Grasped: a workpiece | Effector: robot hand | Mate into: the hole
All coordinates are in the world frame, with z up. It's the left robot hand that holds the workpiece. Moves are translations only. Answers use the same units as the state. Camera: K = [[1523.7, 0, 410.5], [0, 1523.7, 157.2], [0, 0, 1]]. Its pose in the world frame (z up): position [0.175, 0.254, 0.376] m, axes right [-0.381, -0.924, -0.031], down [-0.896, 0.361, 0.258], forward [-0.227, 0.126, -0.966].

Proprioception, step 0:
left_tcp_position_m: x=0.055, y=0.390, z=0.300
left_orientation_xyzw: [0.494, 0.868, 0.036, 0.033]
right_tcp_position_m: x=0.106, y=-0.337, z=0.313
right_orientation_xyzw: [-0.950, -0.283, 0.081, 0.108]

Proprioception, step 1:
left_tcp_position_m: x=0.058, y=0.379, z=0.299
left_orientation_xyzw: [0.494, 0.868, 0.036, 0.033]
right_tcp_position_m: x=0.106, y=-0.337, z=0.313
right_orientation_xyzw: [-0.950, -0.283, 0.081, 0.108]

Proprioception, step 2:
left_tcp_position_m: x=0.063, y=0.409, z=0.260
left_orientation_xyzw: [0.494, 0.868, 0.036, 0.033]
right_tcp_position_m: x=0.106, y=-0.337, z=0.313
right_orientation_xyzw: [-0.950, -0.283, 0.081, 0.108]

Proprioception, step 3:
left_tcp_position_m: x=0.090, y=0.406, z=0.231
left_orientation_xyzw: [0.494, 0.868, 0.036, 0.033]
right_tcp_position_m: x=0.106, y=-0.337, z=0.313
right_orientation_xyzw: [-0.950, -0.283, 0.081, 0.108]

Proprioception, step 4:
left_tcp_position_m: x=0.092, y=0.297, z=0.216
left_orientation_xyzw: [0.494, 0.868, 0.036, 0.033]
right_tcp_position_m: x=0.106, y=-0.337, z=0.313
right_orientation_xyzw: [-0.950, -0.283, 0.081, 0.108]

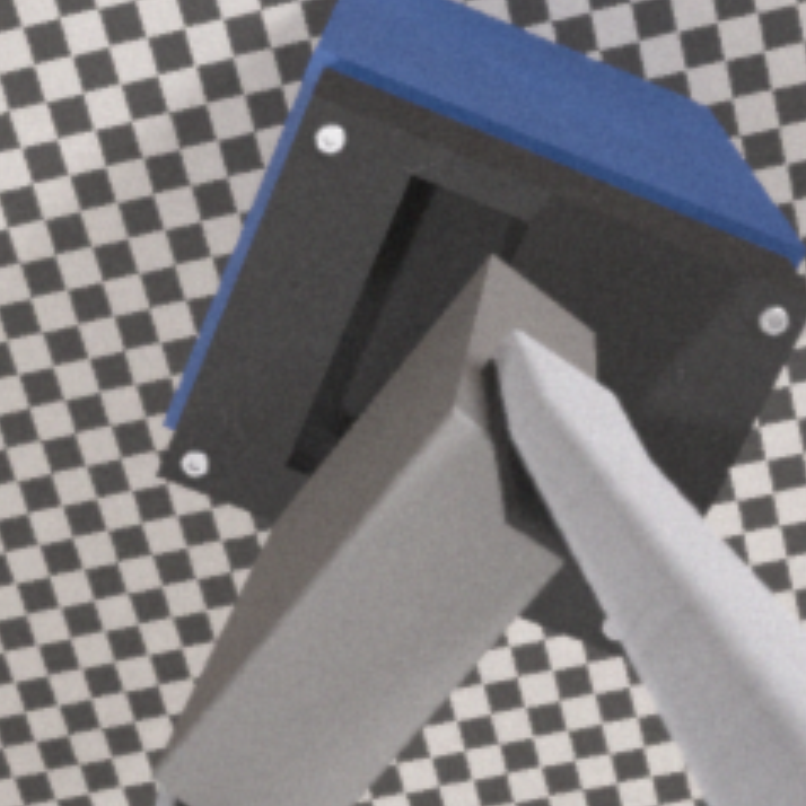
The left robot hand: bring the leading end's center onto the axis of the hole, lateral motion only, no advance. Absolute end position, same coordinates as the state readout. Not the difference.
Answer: x=0.096, y=0.301, z=0.216
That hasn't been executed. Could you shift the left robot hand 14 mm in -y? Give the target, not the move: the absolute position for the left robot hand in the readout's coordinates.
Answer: x=0.092, y=0.283, z=0.216
